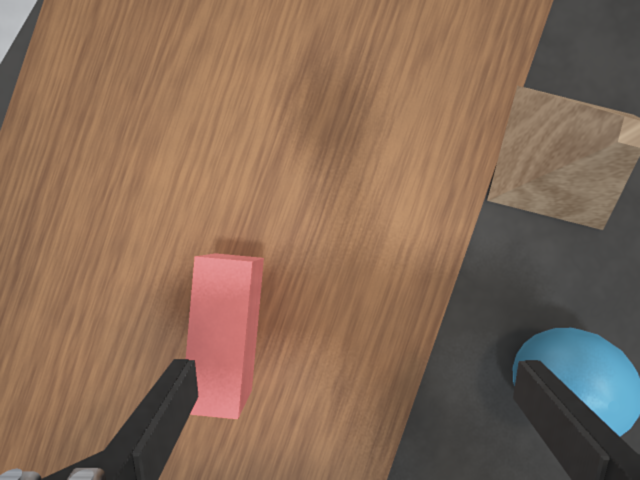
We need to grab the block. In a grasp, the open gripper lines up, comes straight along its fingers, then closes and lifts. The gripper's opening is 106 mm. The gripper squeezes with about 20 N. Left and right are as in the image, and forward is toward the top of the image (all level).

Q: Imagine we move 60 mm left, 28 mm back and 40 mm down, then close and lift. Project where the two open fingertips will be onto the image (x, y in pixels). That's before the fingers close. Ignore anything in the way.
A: (94, 406) and (332, 407)

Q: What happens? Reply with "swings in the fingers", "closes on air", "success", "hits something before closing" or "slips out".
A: success

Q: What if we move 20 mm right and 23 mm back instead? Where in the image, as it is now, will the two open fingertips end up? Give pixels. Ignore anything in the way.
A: (258, 446) and (576, 448)
